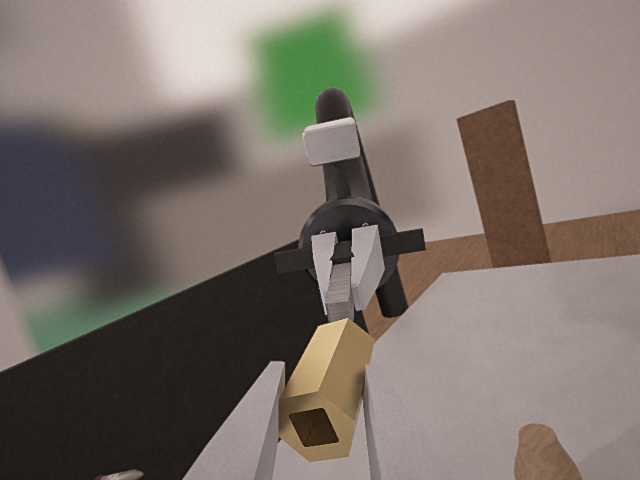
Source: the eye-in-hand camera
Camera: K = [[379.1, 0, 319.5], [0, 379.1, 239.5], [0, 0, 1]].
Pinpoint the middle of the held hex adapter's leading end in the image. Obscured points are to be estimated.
(344, 346)
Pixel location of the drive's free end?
(339, 312)
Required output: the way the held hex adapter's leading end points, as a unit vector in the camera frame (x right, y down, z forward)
[0.26, -0.28, 0.92]
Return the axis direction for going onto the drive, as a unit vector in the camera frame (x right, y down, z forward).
[0.11, -0.25, 0.96]
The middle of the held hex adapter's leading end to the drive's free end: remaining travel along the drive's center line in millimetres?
25.6 mm
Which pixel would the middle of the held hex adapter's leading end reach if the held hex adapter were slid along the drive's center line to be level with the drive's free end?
(346, 319)
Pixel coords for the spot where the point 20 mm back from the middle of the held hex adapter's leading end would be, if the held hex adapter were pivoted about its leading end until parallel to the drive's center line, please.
(342, 373)
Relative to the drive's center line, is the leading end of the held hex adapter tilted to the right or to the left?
Right
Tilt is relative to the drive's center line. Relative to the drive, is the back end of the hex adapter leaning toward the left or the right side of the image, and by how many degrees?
Toward the left side, 9 degrees
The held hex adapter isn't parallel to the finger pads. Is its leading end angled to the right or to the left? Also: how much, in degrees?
14° right
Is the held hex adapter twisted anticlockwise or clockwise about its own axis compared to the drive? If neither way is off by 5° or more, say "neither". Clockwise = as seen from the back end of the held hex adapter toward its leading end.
Anticlockwise
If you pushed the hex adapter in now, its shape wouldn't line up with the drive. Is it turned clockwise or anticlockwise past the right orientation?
It's turned anticlockwise past it.
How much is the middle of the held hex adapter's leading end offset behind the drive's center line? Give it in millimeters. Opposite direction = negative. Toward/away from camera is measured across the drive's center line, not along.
3.6
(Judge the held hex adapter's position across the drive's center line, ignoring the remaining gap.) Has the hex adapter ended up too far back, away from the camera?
Yes
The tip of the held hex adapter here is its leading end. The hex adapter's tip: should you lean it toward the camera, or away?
away
